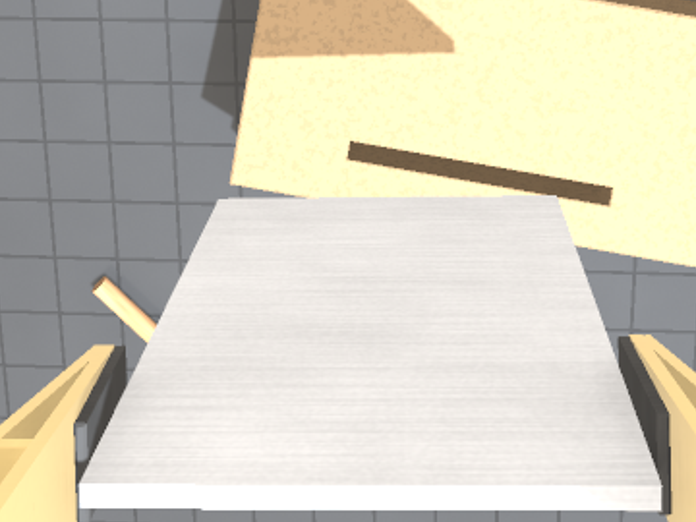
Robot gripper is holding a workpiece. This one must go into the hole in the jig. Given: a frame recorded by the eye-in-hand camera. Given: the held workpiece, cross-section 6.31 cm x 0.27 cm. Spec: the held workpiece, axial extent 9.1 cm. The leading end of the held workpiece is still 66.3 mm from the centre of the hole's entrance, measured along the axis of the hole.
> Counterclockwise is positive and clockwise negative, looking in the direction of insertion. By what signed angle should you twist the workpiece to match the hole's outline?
-11°

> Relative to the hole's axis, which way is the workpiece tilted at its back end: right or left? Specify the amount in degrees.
Left, 1°

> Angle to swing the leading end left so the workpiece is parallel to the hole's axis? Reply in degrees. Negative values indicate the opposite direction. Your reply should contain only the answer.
+1

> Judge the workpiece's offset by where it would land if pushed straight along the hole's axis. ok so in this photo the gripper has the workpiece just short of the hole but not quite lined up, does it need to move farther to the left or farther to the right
farther to the right

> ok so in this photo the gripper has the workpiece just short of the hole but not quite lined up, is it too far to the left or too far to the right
too far to the left

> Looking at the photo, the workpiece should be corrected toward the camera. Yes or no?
No

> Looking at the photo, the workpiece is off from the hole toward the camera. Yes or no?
Yes

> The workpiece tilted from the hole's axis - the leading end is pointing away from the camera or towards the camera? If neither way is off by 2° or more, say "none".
none

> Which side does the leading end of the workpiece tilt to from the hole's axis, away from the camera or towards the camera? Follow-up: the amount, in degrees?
Towards, 1°

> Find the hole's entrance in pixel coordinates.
(479,173)

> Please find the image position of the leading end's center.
(386,203)

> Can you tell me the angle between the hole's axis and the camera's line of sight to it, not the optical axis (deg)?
17°

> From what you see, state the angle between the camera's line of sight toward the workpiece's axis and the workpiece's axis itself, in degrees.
20°

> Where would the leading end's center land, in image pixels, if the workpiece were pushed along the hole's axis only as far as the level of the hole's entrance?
(387,116)

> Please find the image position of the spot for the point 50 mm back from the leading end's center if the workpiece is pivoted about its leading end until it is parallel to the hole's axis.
(385,315)
